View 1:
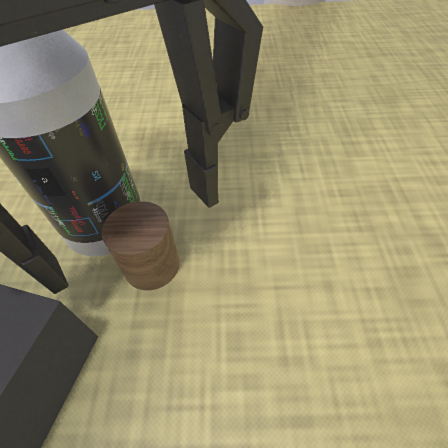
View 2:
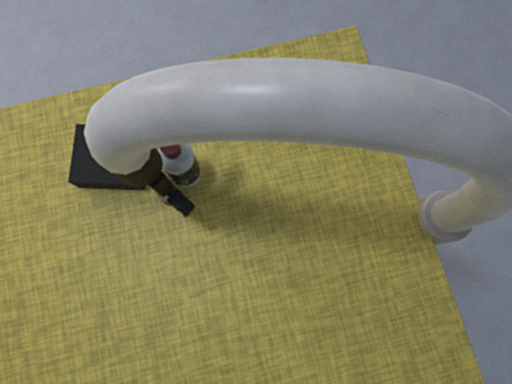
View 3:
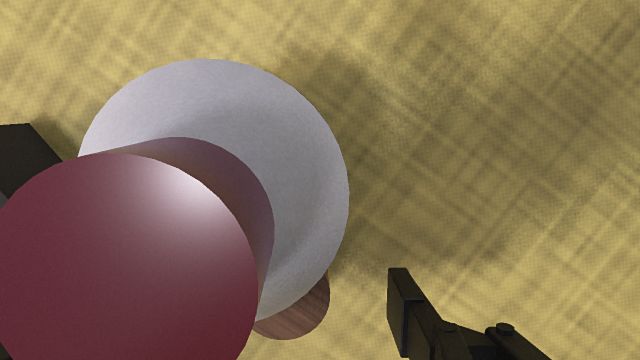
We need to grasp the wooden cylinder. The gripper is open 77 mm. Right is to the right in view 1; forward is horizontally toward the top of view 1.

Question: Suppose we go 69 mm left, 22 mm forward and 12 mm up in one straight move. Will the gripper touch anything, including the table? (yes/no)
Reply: yes
